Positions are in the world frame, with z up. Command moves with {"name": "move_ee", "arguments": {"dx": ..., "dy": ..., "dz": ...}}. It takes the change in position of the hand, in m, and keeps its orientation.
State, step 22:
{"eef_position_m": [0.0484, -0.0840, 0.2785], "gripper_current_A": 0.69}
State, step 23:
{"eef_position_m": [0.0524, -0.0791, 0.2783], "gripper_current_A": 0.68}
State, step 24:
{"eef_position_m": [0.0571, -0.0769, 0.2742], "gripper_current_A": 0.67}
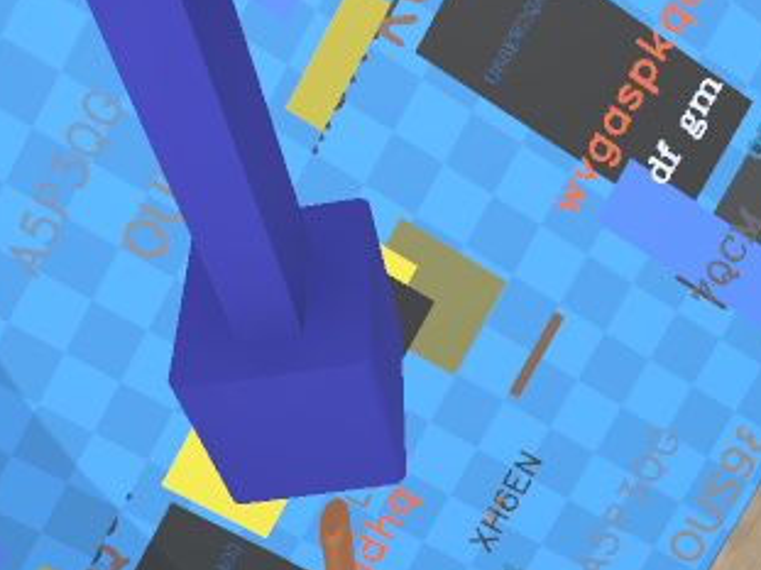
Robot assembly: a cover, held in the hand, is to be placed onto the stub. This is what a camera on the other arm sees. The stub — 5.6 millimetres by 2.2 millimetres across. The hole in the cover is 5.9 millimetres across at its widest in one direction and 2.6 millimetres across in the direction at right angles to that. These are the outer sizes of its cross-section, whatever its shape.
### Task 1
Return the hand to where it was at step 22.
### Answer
{"name": "move_ee", "arguments": {"dx": -0.0087, "dy": -0.0071, "dz": 0.0043}}
